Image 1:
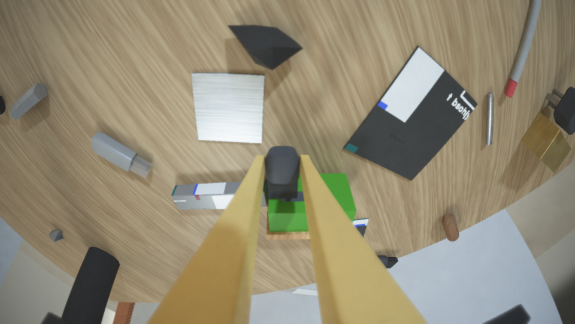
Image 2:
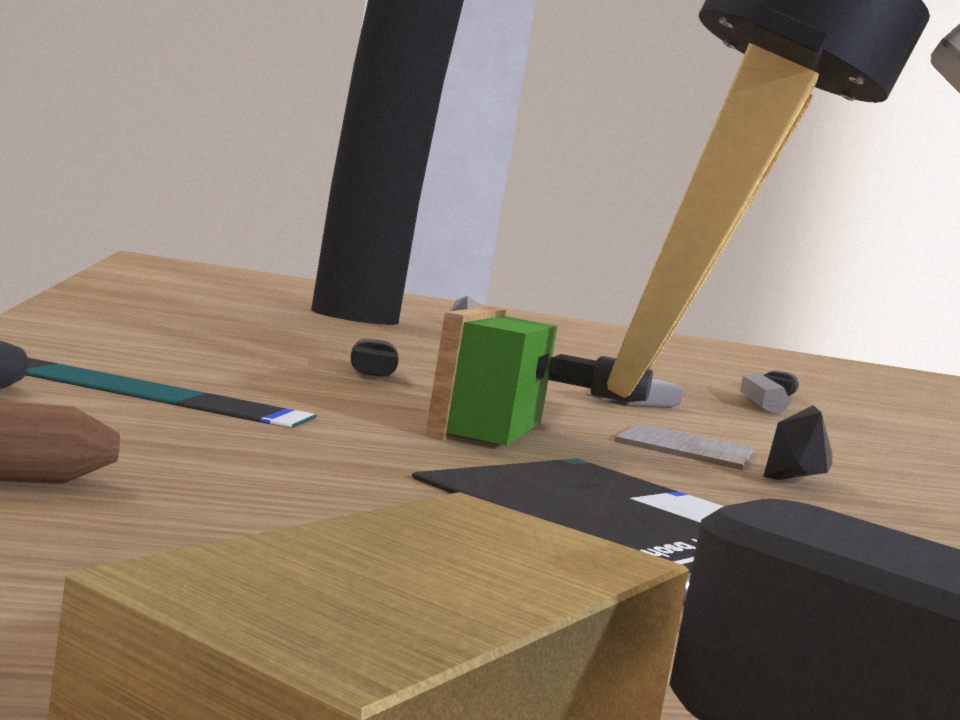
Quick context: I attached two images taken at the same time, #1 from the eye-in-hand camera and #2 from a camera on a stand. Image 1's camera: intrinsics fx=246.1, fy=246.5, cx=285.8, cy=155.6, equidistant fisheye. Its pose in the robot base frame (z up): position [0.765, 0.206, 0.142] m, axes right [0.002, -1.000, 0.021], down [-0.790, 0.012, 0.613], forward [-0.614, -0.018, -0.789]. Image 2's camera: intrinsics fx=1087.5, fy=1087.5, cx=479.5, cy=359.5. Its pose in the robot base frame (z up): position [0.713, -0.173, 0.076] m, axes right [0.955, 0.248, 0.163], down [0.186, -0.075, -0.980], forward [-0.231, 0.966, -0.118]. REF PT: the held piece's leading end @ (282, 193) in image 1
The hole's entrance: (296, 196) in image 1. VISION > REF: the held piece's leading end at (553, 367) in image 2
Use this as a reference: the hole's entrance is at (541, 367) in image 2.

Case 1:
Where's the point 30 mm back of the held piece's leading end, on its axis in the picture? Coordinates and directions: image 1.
(282, 157)

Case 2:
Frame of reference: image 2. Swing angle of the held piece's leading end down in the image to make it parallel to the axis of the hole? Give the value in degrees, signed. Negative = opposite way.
0

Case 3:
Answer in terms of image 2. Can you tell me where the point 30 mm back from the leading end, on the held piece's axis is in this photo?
(637, 383)

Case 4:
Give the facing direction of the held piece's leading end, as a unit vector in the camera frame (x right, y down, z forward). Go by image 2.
[-0.95, -0.19, 0.23]

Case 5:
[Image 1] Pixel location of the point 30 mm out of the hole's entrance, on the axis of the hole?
(297, 160)

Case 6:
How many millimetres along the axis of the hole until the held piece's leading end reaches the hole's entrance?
2.6 mm

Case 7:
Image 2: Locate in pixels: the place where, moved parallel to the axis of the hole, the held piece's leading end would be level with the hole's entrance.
(546, 365)

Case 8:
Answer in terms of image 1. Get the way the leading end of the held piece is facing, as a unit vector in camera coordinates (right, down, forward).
[0.00, 0.79, 0.61]

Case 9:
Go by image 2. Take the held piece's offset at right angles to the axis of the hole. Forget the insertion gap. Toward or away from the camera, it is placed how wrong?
Too far away from the camera

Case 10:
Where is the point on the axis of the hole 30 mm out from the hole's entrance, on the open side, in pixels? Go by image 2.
(626, 384)

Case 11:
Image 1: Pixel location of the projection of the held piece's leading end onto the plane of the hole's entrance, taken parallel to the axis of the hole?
(282, 196)
